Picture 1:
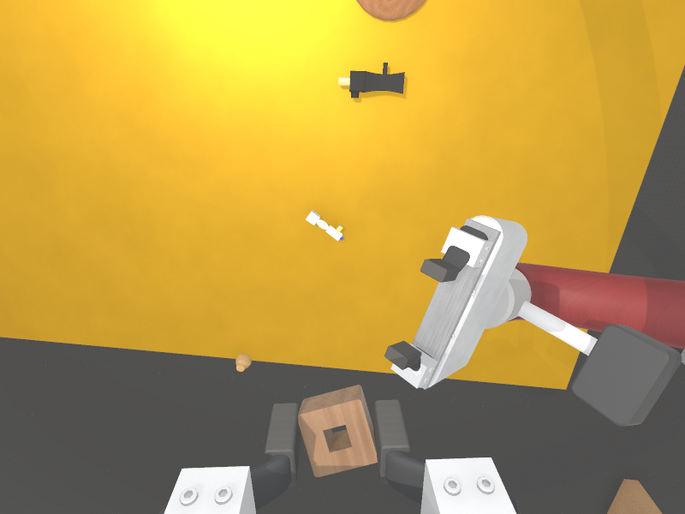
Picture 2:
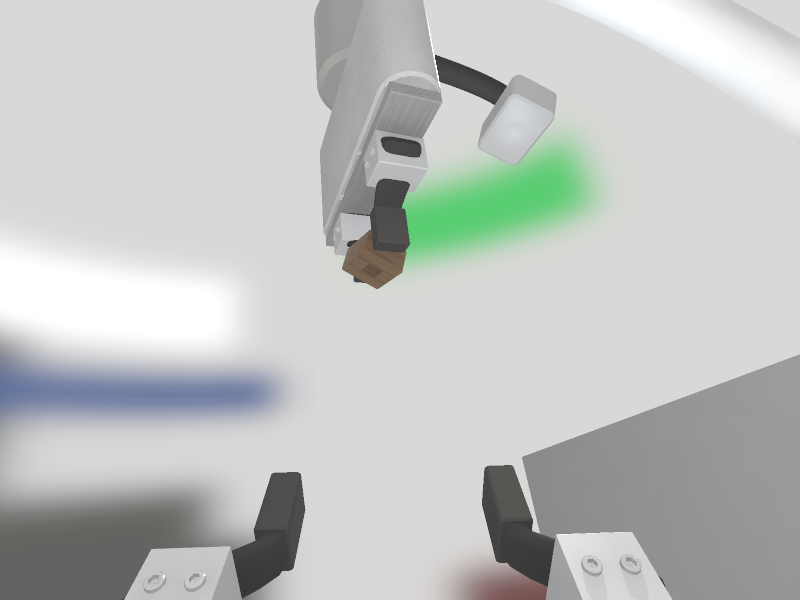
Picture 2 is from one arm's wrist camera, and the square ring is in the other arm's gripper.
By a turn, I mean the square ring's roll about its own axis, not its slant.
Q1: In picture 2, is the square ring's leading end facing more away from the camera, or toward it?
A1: Toward
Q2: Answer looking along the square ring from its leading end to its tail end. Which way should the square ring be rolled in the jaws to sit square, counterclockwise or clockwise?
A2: Counterclockwise
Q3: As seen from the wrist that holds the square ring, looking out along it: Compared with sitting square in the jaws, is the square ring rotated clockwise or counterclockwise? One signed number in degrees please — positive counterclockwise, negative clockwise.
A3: 15
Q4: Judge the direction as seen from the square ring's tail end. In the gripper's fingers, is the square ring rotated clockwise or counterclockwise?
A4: Counterclockwise
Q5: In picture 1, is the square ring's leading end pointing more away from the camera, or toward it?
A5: Away
